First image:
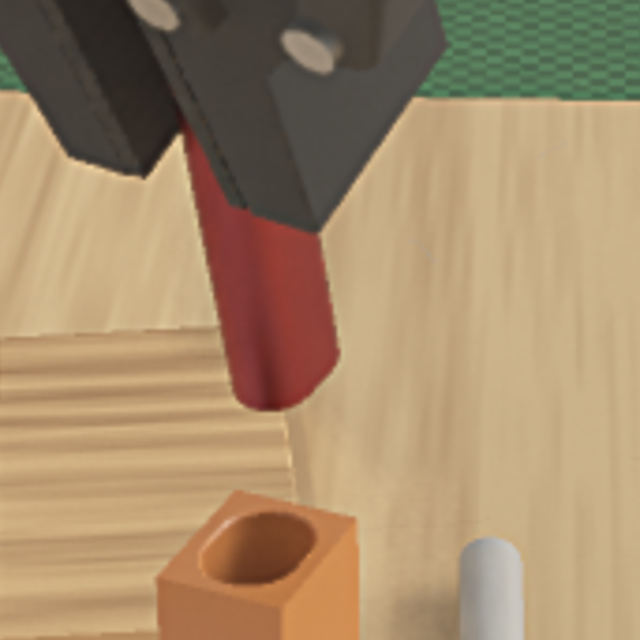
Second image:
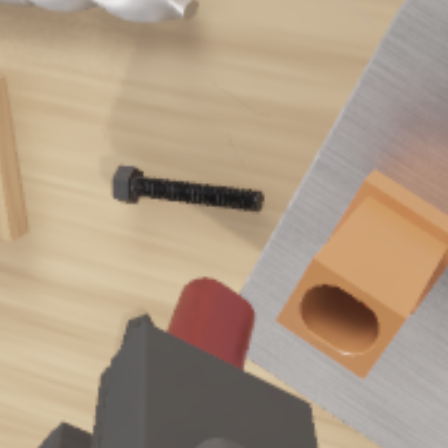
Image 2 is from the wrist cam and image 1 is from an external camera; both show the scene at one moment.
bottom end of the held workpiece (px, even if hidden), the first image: (286, 373)
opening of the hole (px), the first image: (258, 547)
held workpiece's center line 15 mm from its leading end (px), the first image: (264, 256)
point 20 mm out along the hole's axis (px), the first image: (252, 357)
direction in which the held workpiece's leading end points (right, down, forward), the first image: [0.16, 0.77, 0.62]
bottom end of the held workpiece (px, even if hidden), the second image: (218, 307)
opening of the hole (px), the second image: (338, 320)
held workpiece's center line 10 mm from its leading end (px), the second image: (206, 344)
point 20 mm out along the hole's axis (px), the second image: (297, 378)
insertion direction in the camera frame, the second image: [0.39, -0.46, 0.80]
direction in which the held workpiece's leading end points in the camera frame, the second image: [0.16, -0.59, 0.79]
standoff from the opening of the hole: 9 mm
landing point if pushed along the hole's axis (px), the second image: (240, 284)
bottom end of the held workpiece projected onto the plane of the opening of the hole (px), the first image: (288, 456)

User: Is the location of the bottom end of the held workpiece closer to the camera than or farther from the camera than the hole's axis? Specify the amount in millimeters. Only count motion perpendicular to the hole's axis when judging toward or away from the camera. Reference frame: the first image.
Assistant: farther, 16 mm

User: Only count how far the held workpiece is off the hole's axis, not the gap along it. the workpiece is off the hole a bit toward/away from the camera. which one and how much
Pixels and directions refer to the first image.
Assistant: away, 16 mm

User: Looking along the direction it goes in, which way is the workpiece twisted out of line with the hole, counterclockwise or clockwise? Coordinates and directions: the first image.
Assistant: It's twisted 11° clockwise out of line.

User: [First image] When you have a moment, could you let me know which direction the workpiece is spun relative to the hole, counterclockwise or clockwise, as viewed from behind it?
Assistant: Clockwise

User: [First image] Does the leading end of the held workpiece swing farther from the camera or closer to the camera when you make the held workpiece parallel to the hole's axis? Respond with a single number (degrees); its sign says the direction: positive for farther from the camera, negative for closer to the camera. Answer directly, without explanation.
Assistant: -13

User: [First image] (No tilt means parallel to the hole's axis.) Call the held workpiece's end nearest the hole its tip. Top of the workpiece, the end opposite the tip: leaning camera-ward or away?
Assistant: Camera-ward

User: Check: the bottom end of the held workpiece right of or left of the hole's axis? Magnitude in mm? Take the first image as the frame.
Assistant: right, 3 mm

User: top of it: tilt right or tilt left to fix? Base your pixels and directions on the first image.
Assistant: right

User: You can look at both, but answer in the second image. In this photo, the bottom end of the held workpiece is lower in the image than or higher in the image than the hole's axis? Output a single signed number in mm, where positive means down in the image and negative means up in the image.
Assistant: -3

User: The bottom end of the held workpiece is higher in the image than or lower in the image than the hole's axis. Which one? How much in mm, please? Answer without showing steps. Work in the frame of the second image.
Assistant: higher, 3 mm

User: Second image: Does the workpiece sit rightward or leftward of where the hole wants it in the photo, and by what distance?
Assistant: Leftward, 16 mm
